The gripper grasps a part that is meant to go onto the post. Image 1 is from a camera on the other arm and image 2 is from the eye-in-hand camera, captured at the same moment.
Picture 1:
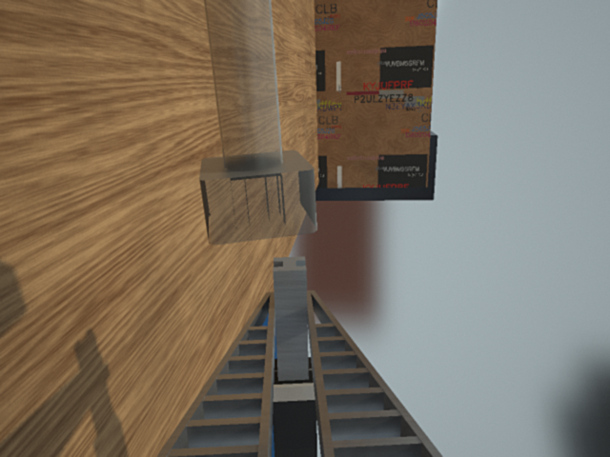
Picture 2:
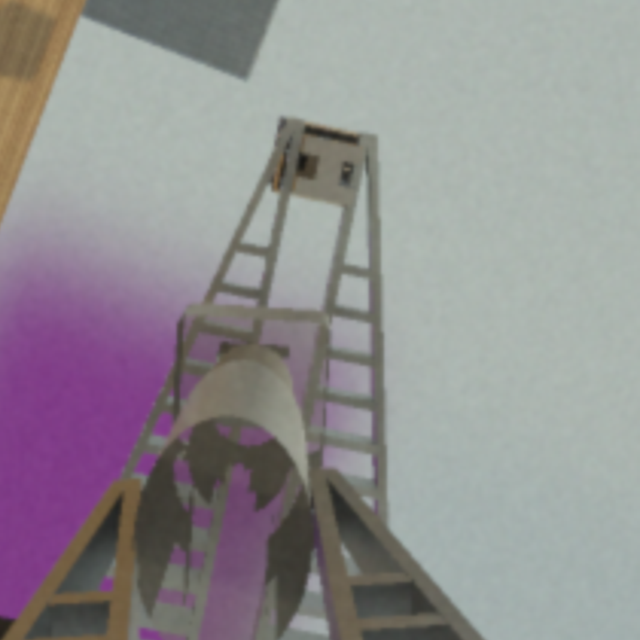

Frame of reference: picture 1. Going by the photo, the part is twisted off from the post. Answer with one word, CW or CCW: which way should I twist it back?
CW
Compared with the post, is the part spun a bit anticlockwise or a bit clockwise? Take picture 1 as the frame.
anticlockwise
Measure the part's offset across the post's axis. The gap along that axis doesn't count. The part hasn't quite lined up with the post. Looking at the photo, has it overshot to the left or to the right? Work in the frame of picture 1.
It has overshot to the left.
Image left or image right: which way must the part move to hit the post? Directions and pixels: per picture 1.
Image right
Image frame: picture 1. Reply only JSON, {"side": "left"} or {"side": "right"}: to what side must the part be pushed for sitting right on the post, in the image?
{"side": "right"}
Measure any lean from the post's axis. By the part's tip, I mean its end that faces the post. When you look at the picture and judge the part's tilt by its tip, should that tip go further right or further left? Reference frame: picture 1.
The tip should go further left.
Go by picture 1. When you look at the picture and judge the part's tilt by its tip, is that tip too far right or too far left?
The tip is too far right.
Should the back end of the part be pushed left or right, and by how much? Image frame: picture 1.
Right, 2°
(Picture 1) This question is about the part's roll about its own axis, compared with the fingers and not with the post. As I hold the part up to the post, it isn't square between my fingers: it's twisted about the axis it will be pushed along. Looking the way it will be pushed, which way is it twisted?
Clockwise
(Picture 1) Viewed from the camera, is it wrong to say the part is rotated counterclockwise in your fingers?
Yes
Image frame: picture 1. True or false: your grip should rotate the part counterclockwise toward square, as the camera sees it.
True
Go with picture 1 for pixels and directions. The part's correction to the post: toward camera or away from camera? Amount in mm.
Away from camera, 29.9 mm.
